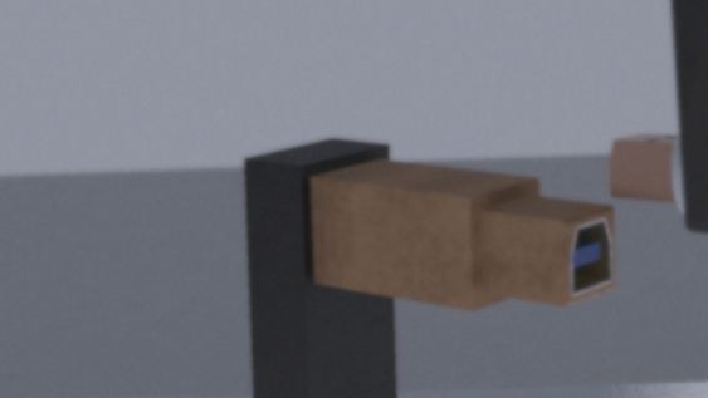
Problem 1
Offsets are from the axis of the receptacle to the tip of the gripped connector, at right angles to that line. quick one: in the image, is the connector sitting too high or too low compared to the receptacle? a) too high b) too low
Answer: a
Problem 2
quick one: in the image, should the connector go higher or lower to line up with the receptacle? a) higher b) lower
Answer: b
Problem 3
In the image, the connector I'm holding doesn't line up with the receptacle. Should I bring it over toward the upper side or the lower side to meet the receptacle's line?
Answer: lower
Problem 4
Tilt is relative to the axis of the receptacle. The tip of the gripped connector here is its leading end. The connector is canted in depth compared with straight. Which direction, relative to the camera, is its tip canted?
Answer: Away from the camera
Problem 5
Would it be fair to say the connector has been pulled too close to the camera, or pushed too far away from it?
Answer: pushed
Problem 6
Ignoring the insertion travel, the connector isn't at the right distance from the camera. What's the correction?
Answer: Bring it closer to the camera.
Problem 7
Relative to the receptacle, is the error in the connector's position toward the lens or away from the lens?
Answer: Away from the lens
